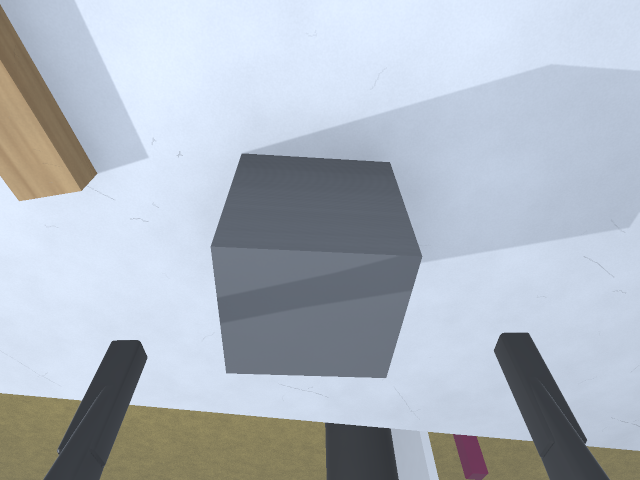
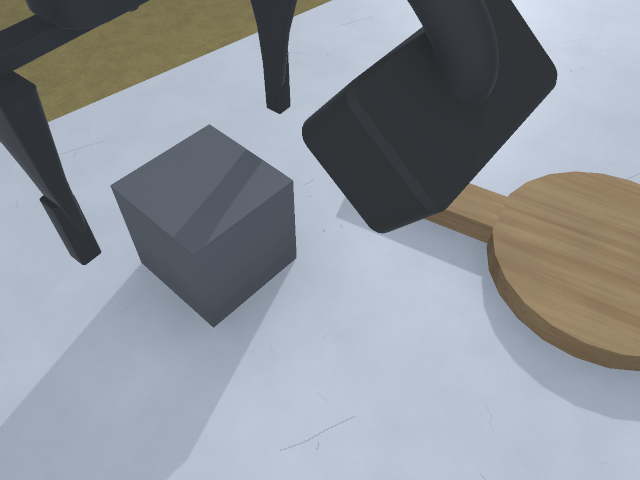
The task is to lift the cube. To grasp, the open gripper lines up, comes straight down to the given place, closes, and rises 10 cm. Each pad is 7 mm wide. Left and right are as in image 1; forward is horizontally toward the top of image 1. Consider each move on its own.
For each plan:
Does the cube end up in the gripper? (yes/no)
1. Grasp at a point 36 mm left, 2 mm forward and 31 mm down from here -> no
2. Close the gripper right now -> no
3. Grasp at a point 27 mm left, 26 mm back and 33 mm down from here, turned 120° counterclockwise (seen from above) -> no
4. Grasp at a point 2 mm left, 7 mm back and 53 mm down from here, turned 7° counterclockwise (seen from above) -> yes
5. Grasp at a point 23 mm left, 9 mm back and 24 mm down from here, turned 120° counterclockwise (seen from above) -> no
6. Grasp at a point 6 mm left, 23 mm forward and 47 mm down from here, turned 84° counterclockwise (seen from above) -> yes
